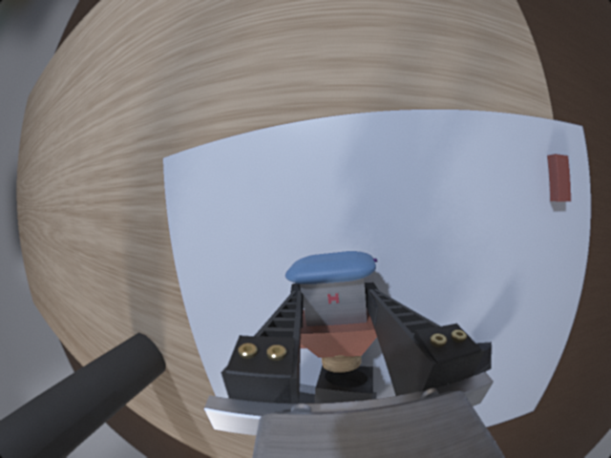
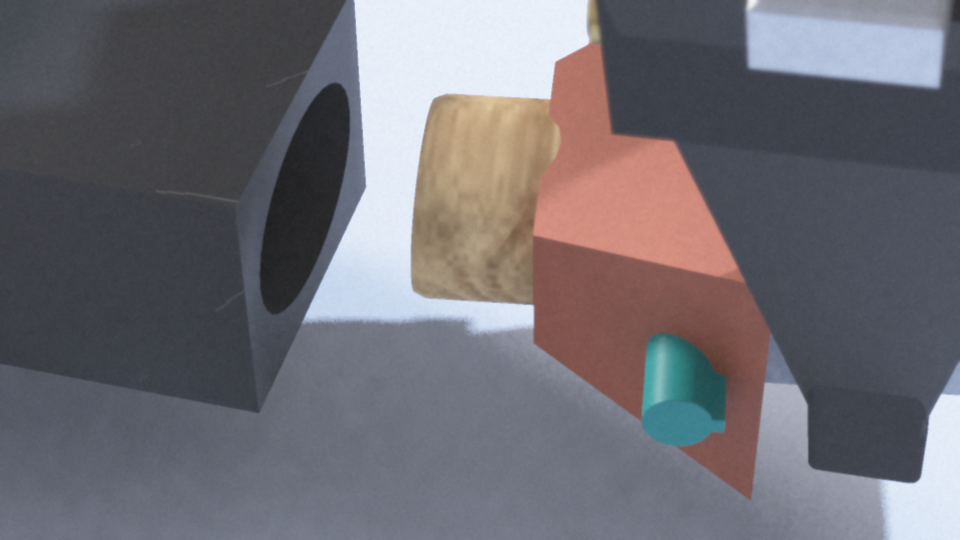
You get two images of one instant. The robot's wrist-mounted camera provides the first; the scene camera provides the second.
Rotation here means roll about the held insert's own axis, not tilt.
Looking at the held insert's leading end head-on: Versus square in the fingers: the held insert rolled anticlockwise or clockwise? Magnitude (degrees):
11 deg anticlockwise

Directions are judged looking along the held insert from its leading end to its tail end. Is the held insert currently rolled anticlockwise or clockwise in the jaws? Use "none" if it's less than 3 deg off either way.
Anticlockwise

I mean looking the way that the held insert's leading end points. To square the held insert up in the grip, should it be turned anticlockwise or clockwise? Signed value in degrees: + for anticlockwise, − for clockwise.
11
